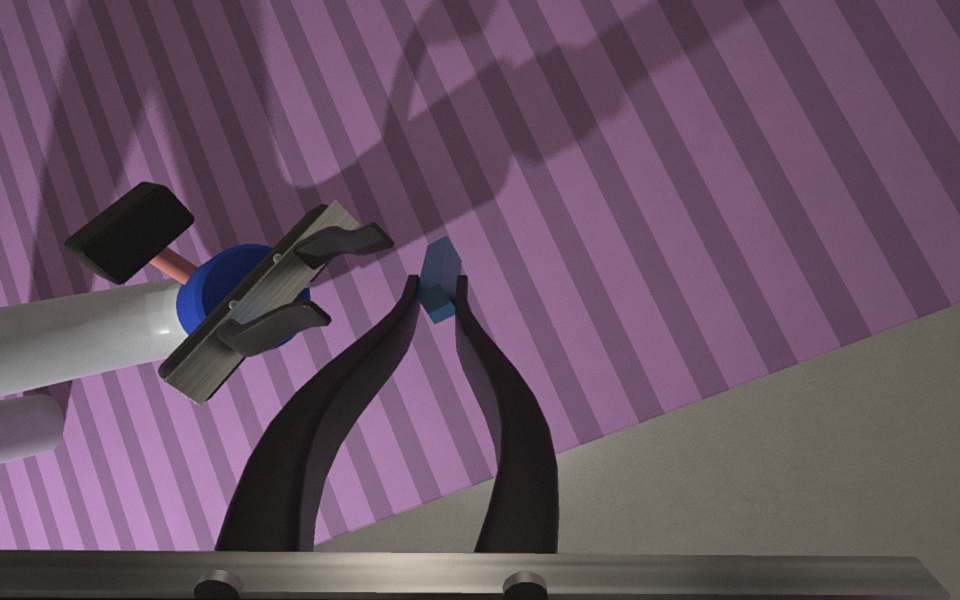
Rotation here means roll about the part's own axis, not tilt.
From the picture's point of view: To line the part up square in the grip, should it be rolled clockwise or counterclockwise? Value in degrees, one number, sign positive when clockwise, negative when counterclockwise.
29
